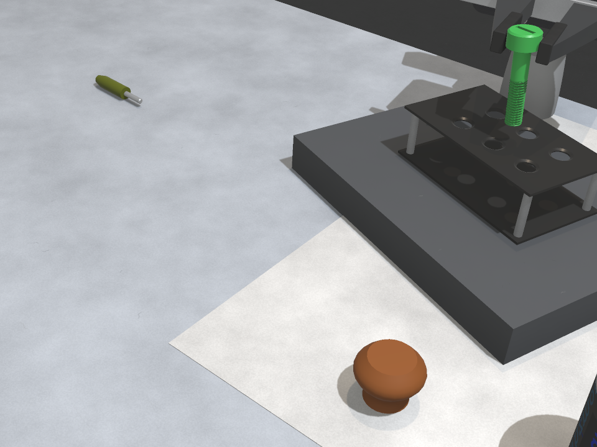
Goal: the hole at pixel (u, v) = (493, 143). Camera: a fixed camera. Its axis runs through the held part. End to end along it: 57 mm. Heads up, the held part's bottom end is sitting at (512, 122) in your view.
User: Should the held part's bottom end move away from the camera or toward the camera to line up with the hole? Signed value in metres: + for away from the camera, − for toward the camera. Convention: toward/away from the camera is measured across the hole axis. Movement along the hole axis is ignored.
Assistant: -0.0069

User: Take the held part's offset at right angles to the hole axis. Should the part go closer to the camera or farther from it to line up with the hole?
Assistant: Closer

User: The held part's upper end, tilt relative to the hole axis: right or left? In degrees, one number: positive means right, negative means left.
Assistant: -5

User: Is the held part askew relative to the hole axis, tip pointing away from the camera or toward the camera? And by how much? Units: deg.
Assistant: Toward, 1°

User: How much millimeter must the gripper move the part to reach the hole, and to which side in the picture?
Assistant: 8.1 mm to the left

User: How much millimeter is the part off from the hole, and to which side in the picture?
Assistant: 8.1 mm to the right
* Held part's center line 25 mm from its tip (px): (518, 83)
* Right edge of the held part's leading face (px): (521, 123)
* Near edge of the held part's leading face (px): (512, 126)
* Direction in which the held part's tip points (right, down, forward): [0.03, 0.83, 0.56]
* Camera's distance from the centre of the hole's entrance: 49.5 cm
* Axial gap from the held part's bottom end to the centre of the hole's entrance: 0.0120 m
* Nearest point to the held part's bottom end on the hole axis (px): (497, 125)
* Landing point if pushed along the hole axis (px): (508, 140)
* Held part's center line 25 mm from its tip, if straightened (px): (522, 84)
